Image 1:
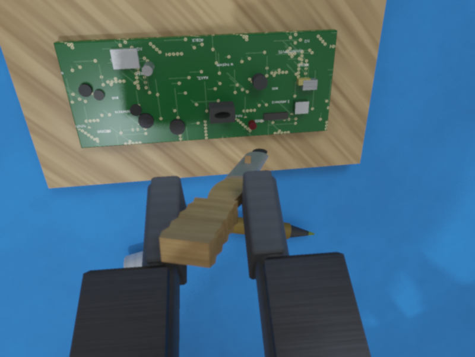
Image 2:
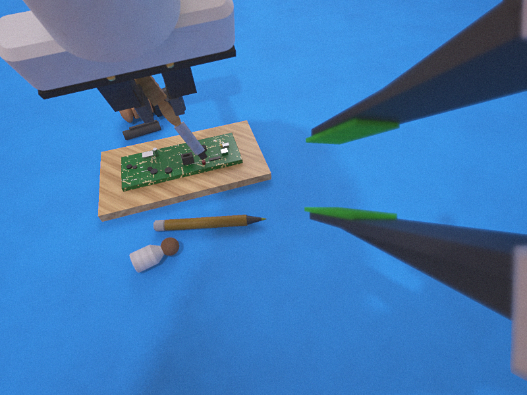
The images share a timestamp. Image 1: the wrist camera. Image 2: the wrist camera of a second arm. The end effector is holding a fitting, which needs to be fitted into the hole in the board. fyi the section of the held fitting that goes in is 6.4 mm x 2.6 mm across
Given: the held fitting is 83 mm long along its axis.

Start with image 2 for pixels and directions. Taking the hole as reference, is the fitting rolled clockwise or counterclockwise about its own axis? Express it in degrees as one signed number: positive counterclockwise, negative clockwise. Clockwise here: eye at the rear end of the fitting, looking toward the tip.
0

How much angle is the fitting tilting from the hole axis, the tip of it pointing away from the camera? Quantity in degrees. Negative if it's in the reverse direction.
-11

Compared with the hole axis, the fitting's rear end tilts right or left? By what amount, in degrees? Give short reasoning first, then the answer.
Tip at (204, 158)
50 mm back along its center line: (169, 112)
If it were straight, that would be at (192, 109)
The difference has a component of 23.4 px left
At about 1.33 px/mm, that's 23.4 / 1.33 = 17.6 mm
Its rear end leans asin(17.6 / 50) = 21° that way, so its tip points right
So: Left, 21 deg

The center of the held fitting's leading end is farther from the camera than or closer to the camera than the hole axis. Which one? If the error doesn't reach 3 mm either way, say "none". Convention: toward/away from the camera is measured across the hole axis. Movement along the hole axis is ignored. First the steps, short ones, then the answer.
Image 2: tip at (204, 158), hole at (186, 155)
Image 1: tip at (260, 151), hole at (222, 115)
Let g be the gap along the axis, d the offset away from image 2's camera, and s the offset to the right in image 2
s ≈ 14.5 mm
In image 2 it looks -6.3 mm out along the axis: 0.77 g + 0.64 d - 0.02 s = -6.3
In image 1 it looks 18.1 mm out along the axis: 0.34 g - 0.93 d + 0.16 s = 18.1
Solving: g = 4.8 mm, d = -15.2 mm
So: Closer
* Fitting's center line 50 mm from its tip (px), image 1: (227, 194)
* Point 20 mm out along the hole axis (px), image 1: (227, 134)
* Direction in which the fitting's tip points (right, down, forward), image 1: [0.25, -0.32, 0.91]
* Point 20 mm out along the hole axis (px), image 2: (181, 138)
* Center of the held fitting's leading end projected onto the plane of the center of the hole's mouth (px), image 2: (205, 162)
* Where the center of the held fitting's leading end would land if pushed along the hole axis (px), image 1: (258, 146)

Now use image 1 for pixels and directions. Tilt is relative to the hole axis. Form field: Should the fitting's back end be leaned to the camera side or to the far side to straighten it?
The back end should be leaned 16° to the far side.

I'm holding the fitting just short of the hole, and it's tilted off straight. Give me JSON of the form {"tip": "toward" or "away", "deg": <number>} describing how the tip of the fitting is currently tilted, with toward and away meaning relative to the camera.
{"tip": "away", "deg": 16}

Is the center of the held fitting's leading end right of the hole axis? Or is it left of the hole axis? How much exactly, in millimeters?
Right, 10.0 mm
